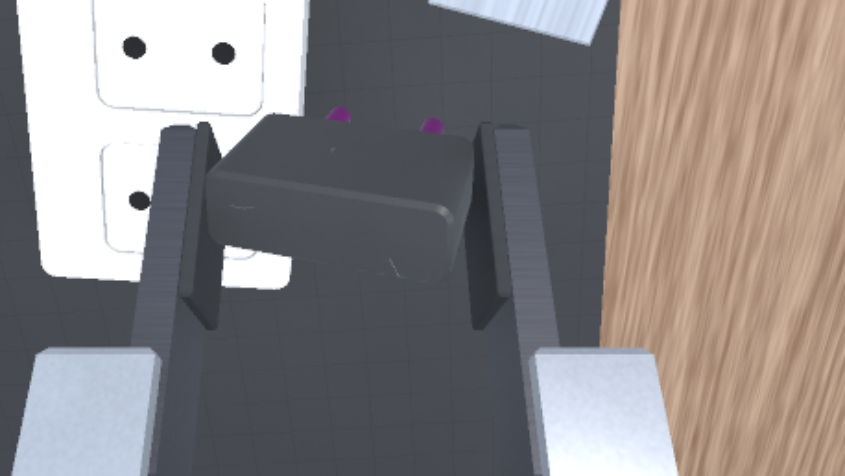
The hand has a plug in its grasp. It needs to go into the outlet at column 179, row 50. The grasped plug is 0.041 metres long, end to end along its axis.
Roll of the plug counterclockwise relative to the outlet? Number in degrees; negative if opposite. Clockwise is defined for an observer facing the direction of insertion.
4.0
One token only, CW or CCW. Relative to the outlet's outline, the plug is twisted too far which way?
CCW
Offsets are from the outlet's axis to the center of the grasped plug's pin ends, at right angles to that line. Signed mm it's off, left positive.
-44.9 mm
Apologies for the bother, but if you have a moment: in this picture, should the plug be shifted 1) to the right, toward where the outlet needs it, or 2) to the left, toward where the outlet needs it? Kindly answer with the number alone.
2
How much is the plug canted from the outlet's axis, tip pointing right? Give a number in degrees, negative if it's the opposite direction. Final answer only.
16.4
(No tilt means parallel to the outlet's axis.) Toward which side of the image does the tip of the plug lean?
Right
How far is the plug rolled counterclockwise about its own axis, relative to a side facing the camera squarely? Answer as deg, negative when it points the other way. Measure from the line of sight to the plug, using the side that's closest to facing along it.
27.3
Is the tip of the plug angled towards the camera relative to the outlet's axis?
yes
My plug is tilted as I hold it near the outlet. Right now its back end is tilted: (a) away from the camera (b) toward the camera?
a
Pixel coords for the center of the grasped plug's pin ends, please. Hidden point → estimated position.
(386, 121)
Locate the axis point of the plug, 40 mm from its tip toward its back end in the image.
(322, 226)
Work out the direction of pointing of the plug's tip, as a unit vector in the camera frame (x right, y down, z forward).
[0.29, -0.35, 0.89]
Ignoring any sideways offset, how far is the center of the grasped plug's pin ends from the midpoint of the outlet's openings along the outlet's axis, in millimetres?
14.3 mm
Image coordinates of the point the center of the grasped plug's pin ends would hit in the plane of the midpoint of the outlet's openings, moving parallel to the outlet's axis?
(383, 94)
